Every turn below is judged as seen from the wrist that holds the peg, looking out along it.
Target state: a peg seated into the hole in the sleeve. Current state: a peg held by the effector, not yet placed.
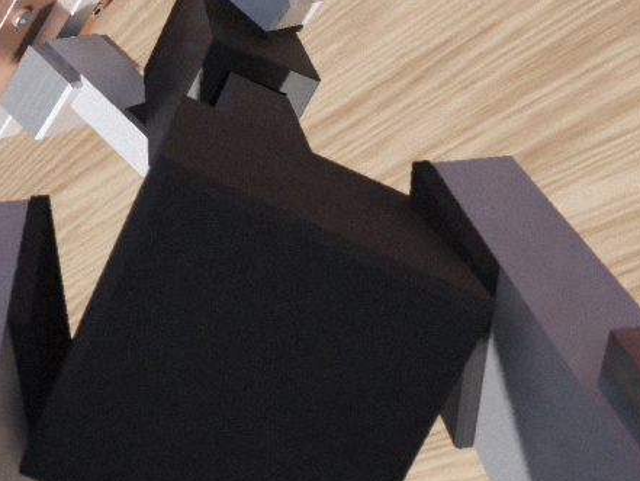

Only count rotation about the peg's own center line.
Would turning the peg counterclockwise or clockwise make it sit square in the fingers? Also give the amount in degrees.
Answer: counterclockwise, 28 deg
